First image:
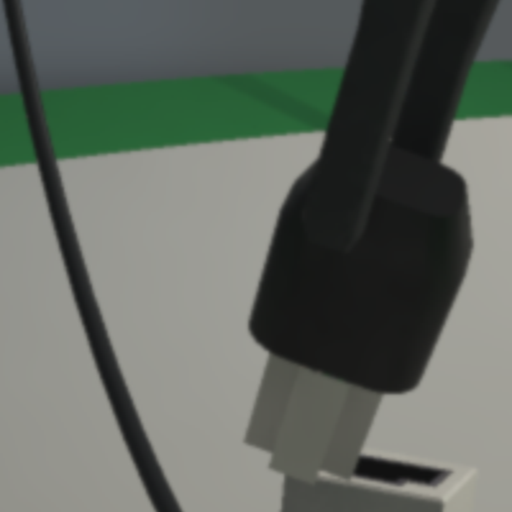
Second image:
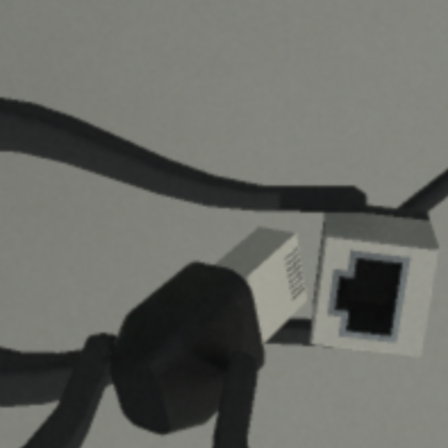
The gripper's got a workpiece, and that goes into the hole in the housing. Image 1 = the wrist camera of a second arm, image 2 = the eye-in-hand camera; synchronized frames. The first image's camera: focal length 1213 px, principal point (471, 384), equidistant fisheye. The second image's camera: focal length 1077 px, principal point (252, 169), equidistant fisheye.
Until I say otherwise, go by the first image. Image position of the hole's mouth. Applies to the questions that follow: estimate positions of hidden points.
(385, 468)
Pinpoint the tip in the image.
(303, 442)
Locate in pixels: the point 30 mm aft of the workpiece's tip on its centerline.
(382, 216)
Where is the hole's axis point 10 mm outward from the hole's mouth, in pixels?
(395, 383)
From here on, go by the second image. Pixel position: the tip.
(284, 262)
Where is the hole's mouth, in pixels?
(374, 297)
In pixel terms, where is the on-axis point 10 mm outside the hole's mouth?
(376, 319)
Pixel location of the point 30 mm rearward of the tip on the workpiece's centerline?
(160, 374)
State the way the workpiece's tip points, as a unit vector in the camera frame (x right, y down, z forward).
[0.56, -0.43, 0.71]
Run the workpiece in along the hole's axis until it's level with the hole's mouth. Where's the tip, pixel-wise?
(285, 253)
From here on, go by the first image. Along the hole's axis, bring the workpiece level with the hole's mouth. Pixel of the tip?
(299, 486)
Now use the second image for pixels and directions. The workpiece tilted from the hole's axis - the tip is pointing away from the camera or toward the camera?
toward
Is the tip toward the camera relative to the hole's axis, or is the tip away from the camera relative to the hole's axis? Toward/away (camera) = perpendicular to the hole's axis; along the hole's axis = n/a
toward
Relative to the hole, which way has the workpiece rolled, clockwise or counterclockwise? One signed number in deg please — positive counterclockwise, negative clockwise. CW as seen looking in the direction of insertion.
11
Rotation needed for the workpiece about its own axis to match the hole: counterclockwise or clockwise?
clockwise
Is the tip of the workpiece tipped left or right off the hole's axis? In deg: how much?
right, 30°
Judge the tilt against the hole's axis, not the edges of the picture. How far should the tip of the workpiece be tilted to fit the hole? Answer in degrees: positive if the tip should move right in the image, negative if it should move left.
-30°
